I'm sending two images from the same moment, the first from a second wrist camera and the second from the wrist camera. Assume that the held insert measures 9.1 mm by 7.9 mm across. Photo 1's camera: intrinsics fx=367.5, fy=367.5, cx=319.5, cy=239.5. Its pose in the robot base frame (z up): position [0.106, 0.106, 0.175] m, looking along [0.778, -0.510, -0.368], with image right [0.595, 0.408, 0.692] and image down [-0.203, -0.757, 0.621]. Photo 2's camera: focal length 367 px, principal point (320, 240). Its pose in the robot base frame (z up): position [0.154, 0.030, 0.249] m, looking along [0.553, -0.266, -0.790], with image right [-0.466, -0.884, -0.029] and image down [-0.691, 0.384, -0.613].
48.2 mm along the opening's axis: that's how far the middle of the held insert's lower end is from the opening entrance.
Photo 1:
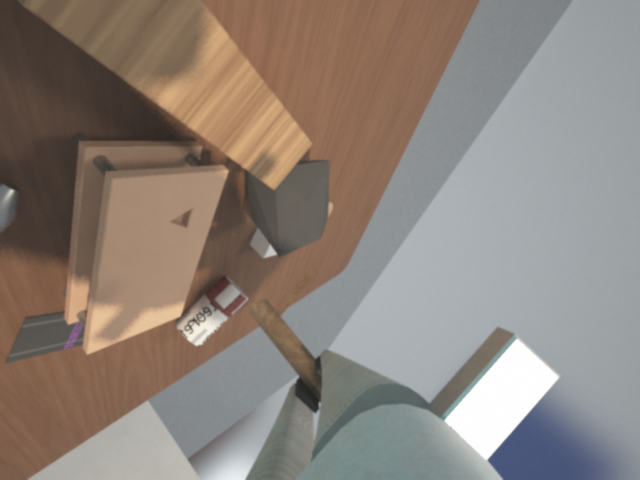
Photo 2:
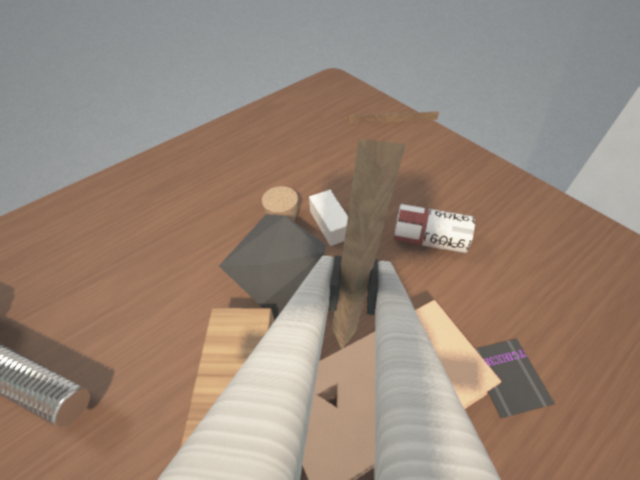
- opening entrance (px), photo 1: (183, 220)
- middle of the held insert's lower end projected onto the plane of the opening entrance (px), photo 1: (188, 232)
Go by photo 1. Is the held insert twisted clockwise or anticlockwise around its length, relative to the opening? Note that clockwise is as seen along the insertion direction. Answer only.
clockwise
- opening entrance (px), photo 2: (330, 395)
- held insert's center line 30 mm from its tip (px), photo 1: (302, 363)
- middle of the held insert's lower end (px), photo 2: (343, 336)
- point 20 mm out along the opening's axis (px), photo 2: (330, 381)
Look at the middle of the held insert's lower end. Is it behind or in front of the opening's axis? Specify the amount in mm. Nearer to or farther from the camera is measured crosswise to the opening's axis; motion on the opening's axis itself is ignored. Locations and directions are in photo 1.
behind, 9 mm
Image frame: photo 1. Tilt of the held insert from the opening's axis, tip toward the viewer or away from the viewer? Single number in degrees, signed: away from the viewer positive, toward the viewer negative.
-1
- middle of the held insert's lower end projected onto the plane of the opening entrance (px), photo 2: (341, 377)
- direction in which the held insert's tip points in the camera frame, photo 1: [-0.65, -0.67, 0.36]
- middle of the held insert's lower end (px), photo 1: (255, 305)
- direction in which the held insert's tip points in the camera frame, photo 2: [-0.03, 0.61, 0.79]
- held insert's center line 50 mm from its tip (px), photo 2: (359, 259)
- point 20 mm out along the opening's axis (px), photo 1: (210, 249)
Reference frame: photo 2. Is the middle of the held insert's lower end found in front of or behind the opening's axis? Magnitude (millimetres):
behind, 8 mm
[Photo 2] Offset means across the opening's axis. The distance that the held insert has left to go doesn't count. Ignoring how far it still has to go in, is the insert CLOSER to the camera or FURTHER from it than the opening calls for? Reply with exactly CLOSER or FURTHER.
FURTHER
